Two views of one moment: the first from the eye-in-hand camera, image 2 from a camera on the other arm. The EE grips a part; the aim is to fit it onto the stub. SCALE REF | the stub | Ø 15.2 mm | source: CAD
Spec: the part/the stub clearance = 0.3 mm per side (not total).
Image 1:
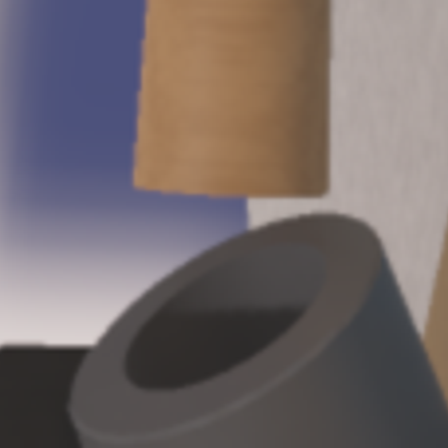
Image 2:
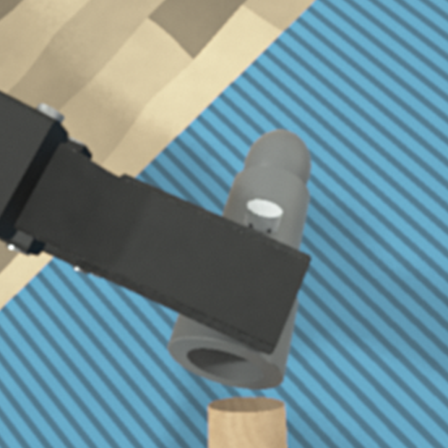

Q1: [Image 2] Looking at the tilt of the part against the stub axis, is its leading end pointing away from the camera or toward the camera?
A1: toward

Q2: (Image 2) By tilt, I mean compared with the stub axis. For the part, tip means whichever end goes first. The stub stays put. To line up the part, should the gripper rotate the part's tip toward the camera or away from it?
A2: Rotate the tip 27° away from the camera.

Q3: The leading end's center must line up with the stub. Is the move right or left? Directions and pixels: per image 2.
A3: right

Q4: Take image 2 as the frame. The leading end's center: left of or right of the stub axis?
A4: left

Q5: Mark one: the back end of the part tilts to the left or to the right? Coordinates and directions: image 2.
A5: right

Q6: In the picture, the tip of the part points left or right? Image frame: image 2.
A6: left

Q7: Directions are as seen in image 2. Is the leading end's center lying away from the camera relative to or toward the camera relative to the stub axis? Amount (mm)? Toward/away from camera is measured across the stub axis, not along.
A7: 0.0 mm
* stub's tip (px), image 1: (231, 190)
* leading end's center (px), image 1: (226, 311)
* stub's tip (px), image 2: (246, 404)
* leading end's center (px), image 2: (224, 365)
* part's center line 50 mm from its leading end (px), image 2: (273, 181)
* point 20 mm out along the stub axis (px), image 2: (243, 301)
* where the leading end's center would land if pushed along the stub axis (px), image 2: (225, 404)
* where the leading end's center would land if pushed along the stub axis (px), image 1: (231, 193)

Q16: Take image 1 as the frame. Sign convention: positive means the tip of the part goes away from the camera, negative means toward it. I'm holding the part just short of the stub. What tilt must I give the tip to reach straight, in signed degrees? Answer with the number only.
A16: 18
